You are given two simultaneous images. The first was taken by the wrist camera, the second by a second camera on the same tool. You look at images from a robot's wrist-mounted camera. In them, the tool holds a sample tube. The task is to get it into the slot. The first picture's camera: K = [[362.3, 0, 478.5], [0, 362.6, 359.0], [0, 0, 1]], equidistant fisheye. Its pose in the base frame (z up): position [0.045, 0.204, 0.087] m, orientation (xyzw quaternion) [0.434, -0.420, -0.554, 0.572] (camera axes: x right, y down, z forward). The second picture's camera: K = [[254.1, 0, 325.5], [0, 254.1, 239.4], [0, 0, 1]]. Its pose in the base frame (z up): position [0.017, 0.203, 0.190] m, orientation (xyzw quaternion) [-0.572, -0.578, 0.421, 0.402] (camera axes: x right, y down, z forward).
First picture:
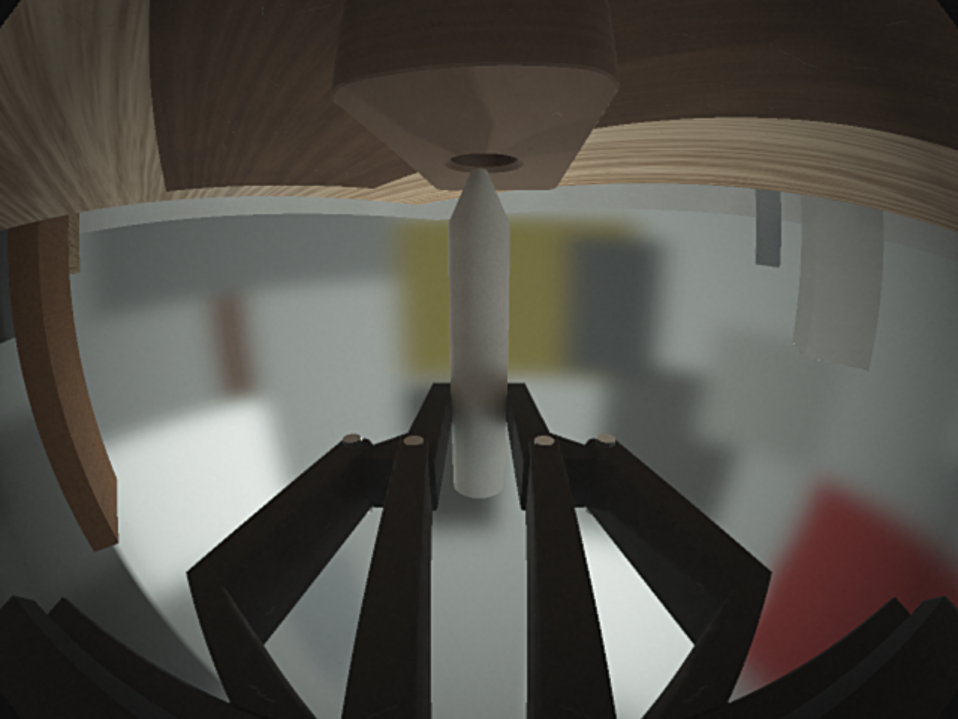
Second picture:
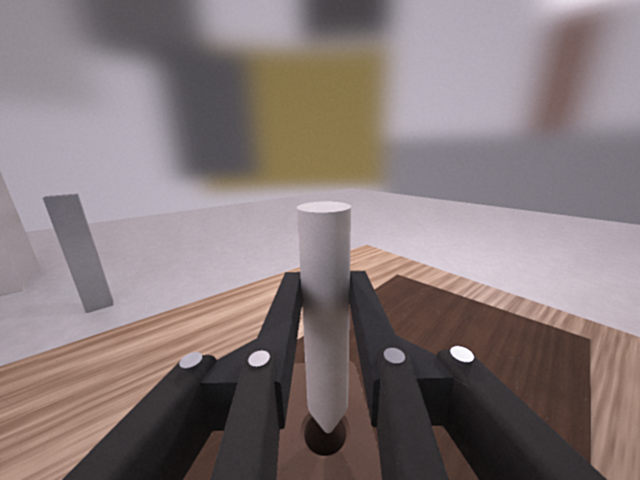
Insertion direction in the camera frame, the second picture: [0.02, 0.95, 0.32]
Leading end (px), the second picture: [328, 427]
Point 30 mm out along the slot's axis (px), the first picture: [484, 251]
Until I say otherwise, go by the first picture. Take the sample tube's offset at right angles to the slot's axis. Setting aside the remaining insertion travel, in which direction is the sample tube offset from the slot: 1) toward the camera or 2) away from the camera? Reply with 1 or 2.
1
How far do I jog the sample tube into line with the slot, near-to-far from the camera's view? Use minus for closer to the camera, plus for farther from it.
+0.8 mm
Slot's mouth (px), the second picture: [325, 429]
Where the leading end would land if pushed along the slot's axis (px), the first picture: [479, 163]
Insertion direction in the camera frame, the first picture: [0.00, -0.96, -0.27]
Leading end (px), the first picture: [479, 170]
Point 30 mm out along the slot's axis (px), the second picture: [324, 386]
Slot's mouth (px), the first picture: [483, 164]
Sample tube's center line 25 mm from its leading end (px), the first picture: [479, 243]
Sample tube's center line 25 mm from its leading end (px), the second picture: [327, 391]
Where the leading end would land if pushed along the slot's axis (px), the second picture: [328, 431]
